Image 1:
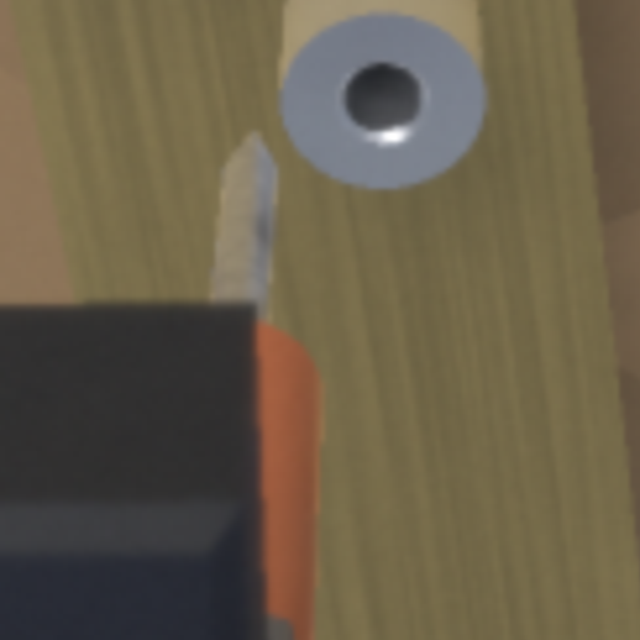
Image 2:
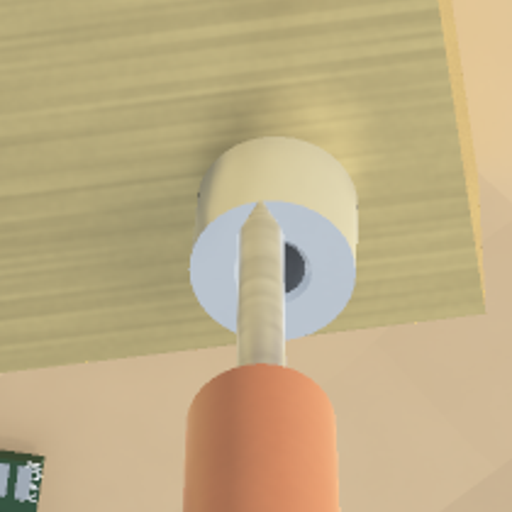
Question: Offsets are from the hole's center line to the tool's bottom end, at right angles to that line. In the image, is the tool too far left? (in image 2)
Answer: Yes
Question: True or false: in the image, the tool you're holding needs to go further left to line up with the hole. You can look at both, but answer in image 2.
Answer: False
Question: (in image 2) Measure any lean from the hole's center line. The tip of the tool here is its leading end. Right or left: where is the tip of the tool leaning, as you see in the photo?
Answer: left
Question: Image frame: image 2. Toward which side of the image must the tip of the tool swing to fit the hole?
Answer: Right
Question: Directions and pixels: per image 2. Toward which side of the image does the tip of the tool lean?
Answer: Left
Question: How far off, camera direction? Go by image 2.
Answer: 7.3 mm too close to the camera.
